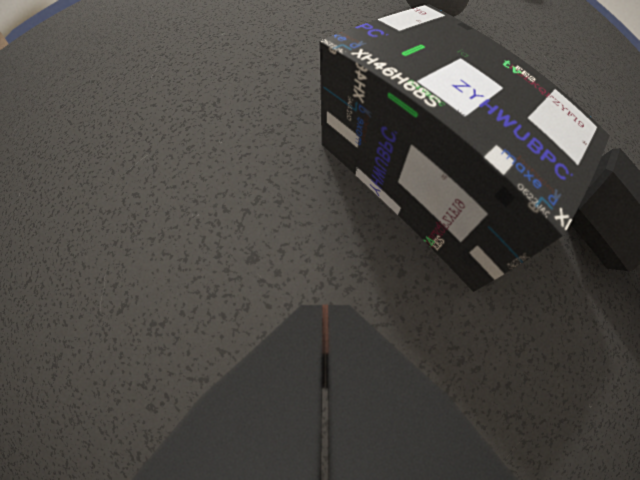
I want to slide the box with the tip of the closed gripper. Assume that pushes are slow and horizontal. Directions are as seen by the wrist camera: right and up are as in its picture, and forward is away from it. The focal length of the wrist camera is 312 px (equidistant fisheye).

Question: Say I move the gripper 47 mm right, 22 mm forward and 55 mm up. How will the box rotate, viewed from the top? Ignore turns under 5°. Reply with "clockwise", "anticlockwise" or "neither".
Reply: neither

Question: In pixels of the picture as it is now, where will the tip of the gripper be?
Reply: [441, 164]

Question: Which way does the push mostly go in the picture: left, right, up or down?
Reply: up

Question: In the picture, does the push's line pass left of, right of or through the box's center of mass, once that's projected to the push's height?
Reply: Through it

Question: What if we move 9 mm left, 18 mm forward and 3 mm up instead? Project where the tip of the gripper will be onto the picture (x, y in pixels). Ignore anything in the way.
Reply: [299, 301]

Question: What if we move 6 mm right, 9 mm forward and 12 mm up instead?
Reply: [344, 277]

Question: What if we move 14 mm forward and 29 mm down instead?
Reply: [324, 385]

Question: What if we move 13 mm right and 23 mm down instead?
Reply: [363, 386]

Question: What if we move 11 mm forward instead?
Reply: [324, 312]
